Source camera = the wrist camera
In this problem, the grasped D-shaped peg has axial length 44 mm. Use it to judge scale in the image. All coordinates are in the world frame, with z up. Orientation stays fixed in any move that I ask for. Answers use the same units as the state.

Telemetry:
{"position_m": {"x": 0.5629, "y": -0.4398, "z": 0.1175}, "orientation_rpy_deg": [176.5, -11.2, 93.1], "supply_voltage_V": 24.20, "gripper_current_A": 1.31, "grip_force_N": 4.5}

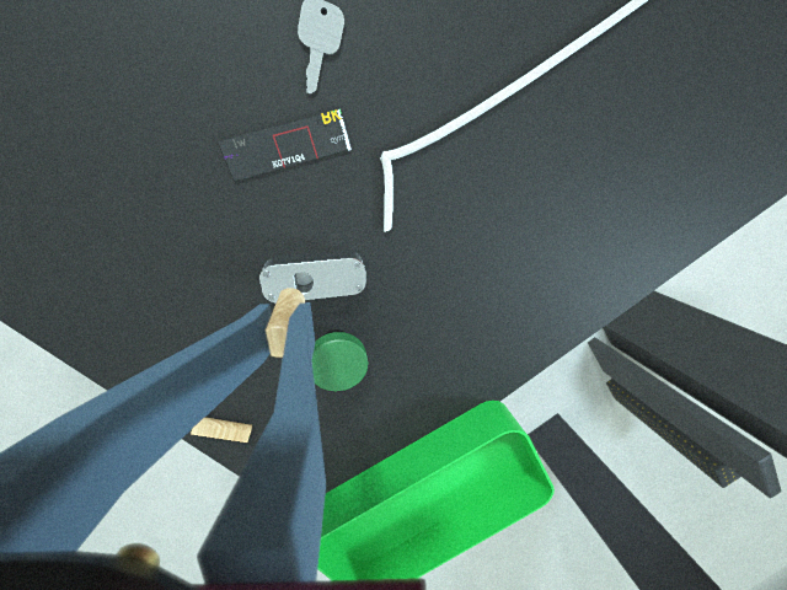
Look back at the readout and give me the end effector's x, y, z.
{"x": 0.5629, "y": -0.4398, "z": 0.1175}
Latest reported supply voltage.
24.20 V
